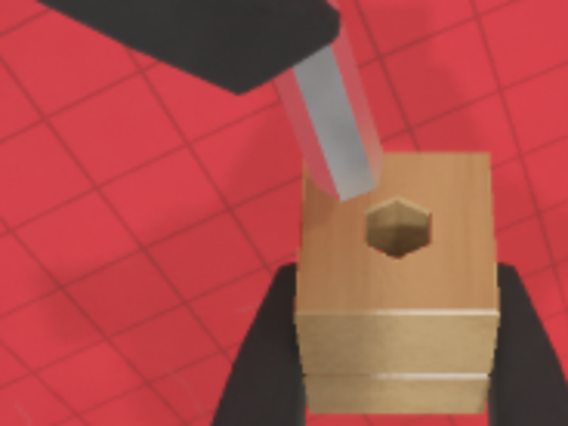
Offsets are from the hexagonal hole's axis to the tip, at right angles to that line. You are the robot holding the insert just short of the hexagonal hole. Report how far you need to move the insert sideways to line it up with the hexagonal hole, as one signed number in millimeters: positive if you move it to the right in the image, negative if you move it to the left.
+5 mm
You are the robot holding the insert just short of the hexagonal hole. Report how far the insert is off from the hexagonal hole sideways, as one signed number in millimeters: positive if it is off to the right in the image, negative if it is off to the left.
-5 mm
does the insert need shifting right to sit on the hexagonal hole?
yes
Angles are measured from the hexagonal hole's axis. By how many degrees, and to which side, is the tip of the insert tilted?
11° to the right
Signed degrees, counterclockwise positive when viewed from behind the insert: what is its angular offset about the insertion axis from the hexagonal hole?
-12
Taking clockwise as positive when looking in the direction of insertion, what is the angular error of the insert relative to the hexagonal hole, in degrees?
12°
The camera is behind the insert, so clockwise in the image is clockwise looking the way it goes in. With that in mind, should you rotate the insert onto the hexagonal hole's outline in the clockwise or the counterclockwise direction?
Rotate it in the counterclockwise direction.
